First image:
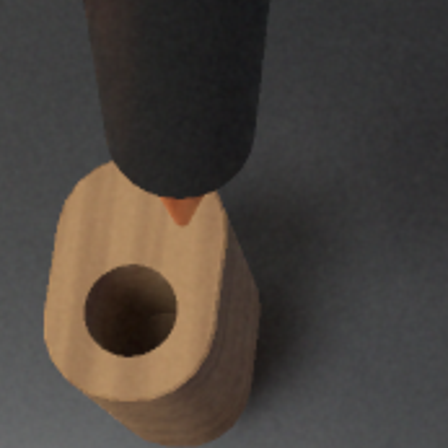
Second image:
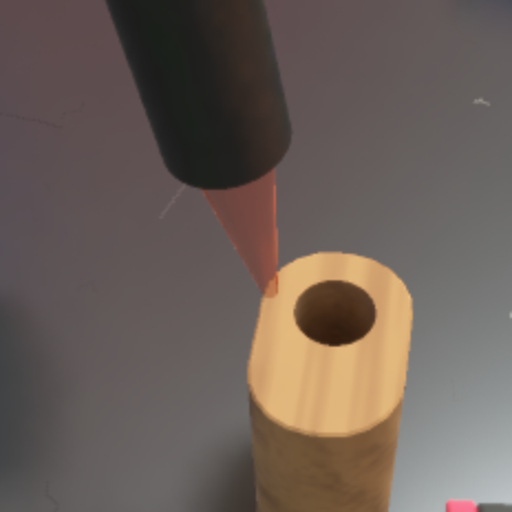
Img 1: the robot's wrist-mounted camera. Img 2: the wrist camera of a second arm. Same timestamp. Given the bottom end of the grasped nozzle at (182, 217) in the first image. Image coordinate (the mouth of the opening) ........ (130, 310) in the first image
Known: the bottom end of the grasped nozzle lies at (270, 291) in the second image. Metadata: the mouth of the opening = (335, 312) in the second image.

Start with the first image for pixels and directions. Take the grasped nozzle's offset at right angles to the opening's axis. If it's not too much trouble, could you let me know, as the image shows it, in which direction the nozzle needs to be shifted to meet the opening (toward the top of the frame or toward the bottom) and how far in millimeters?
Toward the bottom of the frame, 7.5 mm
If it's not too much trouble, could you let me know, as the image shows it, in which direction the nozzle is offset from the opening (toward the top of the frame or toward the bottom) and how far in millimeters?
Toward the top of the frame, 7.5 mm
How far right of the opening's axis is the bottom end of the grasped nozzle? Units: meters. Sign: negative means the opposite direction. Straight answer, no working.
0.0089
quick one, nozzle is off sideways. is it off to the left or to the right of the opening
to the right
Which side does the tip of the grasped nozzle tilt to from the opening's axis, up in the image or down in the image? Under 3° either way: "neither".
neither
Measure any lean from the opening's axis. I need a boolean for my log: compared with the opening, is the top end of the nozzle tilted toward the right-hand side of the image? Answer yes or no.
yes
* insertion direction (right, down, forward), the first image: [0.16, 0.23, 0.96]
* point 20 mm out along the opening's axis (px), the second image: (338, 221)
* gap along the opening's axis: 0.0144 m
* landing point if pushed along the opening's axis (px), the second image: (272, 353)
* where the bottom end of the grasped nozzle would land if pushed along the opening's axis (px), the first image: (199, 250)
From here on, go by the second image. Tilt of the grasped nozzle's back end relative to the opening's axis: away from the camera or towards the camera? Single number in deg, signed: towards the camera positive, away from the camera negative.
0.9
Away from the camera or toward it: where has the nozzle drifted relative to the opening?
Toward it
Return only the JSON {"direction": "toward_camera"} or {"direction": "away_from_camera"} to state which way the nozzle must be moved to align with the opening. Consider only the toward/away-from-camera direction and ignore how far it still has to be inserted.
{"direction": "away_from_camera"}
